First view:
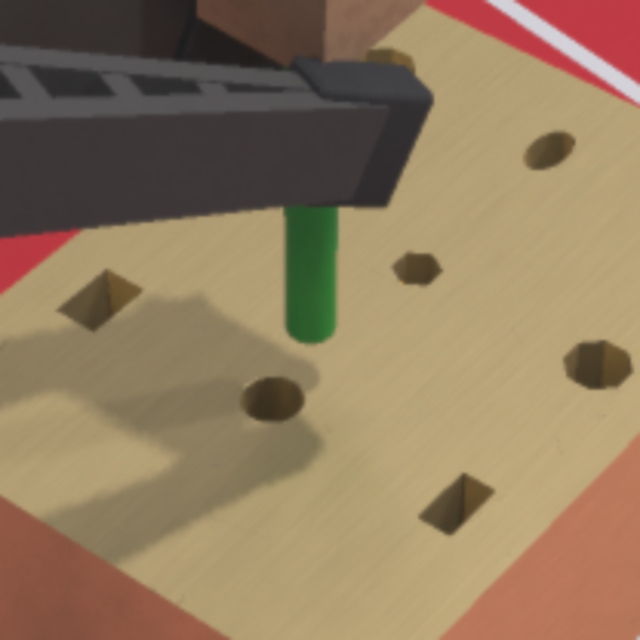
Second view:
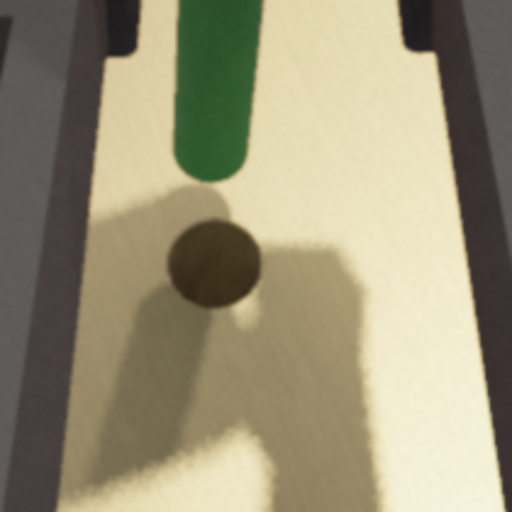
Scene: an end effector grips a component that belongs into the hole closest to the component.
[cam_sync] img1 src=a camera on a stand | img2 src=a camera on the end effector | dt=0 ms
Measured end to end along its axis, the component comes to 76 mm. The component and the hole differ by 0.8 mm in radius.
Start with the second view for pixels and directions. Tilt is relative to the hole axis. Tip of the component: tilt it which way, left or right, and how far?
3.8° to the right
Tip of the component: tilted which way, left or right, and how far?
3.8° to the left
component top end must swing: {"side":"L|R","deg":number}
{"side":"L","deg":3.8}
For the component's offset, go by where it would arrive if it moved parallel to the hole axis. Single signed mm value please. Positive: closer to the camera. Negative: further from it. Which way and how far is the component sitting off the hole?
-5.8
